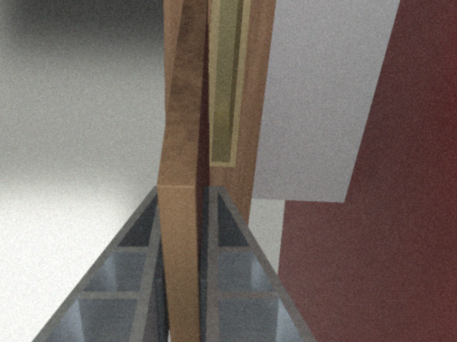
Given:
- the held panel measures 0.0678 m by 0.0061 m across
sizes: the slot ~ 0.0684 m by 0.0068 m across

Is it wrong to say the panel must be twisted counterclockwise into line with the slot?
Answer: Yes
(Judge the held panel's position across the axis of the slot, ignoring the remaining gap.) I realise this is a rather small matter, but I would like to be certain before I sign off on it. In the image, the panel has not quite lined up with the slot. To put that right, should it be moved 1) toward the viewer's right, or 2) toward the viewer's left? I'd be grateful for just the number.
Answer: 1
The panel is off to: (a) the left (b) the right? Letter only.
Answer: a
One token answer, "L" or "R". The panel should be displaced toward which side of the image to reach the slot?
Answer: R
